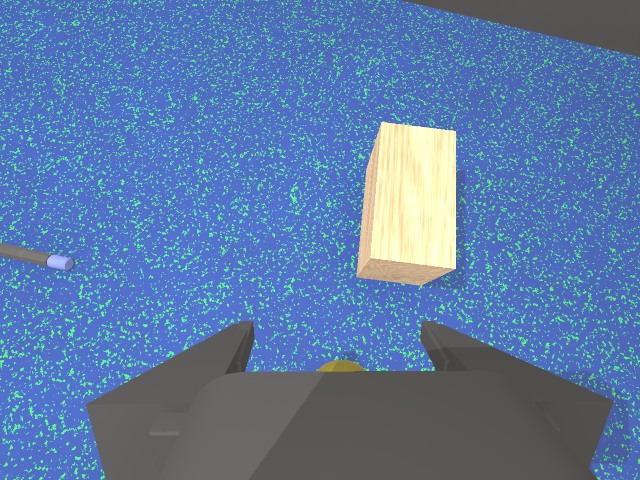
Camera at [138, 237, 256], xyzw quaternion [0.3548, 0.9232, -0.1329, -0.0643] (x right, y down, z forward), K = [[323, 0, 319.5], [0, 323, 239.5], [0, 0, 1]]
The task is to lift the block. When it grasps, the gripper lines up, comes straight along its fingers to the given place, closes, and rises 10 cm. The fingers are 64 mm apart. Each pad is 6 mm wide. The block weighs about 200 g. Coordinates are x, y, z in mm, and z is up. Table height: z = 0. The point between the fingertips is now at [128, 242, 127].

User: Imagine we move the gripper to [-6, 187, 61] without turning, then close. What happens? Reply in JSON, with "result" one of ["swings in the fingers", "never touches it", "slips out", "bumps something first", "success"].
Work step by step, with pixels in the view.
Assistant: Open fingertips: [371, 138] and [462, 139]
Their height above the table: 61 mm
Way in: clear.
The fingers overlap it by 7 mm from their tips.
Width at the pads: 53 mm
Once gripped, the pads press on it about 10° from head-on.
Weight: about 200 g
Center of mass: [402, 209]
The pads can hold that.
Answer: {"result": "success"}
